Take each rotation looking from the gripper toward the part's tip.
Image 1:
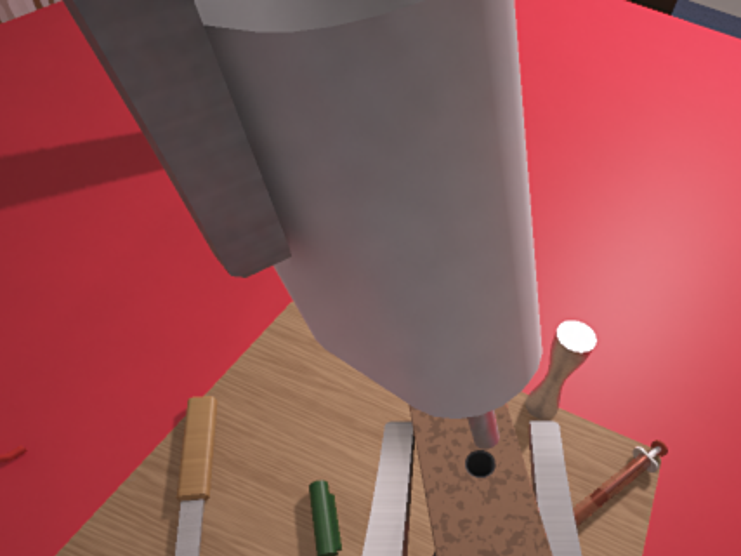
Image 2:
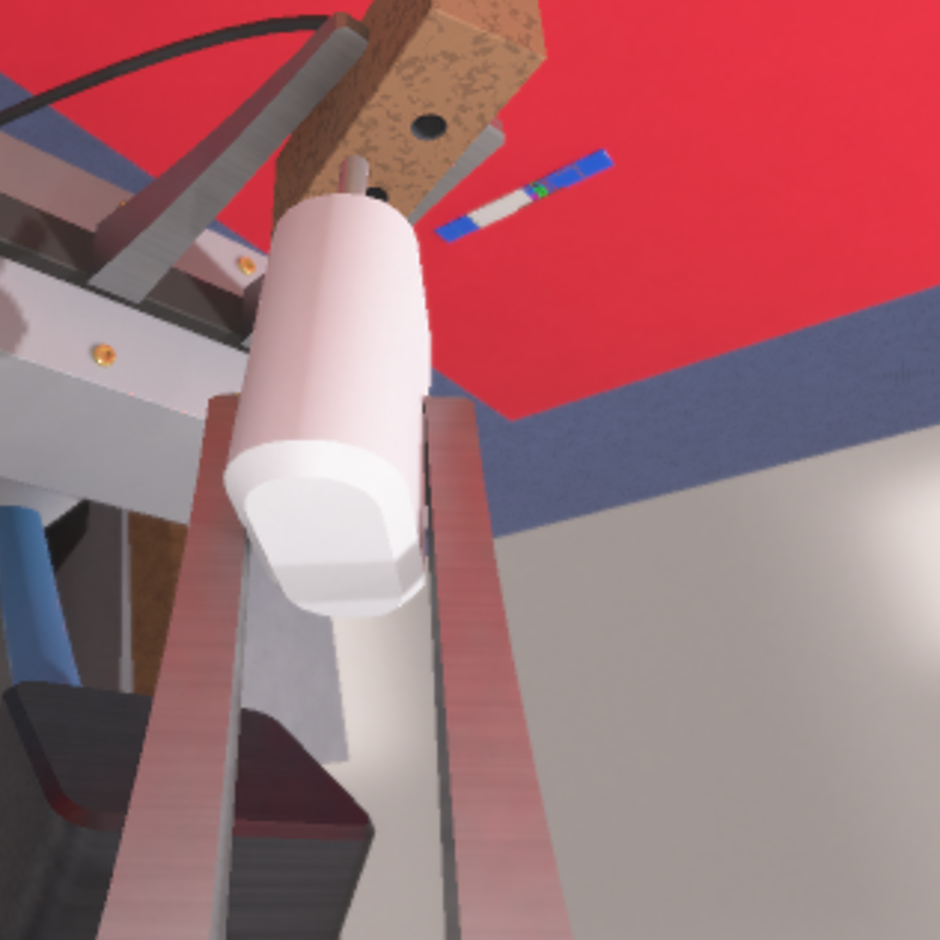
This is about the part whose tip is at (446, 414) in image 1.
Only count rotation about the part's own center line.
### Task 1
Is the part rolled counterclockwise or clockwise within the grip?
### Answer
counterclockwise

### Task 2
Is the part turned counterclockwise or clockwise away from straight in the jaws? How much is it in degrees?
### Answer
10 deg counterclockwise
